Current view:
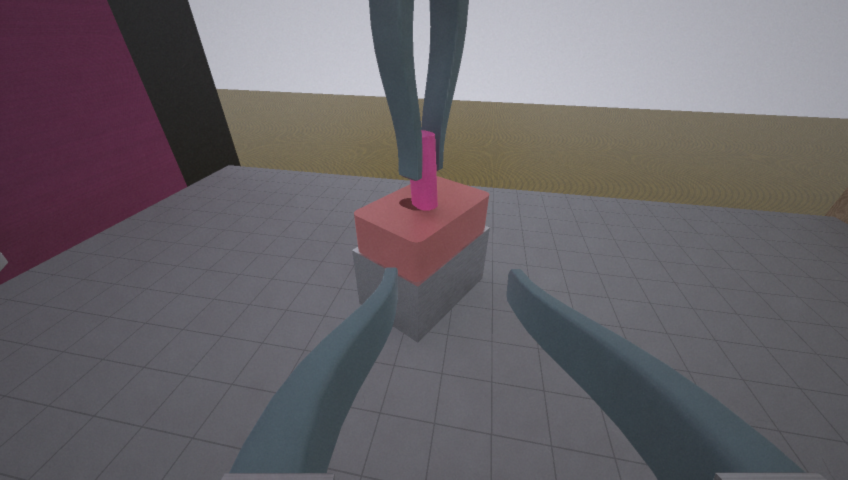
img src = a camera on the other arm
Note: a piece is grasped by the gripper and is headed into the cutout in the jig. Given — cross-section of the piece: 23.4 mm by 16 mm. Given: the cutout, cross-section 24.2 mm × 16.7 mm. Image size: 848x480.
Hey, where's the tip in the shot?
(424, 204)
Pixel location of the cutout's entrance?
(413, 204)
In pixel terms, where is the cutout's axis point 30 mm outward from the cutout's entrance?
(412, 167)
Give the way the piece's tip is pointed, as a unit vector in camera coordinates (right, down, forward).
[0.06, 0.86, 0.51]
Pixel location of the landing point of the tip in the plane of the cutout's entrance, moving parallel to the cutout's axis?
(424, 208)
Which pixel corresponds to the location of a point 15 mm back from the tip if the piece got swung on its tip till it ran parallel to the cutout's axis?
(424, 186)
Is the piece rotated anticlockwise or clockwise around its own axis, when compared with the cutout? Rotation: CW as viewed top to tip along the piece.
clockwise
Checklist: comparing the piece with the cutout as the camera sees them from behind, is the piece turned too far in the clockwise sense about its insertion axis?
Yes
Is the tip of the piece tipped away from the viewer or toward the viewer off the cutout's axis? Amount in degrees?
3° toward
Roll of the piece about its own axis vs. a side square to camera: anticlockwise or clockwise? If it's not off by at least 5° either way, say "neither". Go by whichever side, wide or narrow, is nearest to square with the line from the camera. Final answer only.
anticlockwise
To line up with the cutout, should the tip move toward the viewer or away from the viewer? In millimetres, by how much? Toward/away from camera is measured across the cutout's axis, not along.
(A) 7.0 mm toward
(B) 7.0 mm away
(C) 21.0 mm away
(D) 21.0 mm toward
B
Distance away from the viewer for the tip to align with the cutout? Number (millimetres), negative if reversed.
+7.0
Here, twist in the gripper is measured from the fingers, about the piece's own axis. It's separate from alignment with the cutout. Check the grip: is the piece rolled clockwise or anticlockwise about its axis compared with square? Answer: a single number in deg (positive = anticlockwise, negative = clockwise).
-21
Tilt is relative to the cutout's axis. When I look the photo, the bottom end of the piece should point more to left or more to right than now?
left
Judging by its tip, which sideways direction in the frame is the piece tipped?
Right
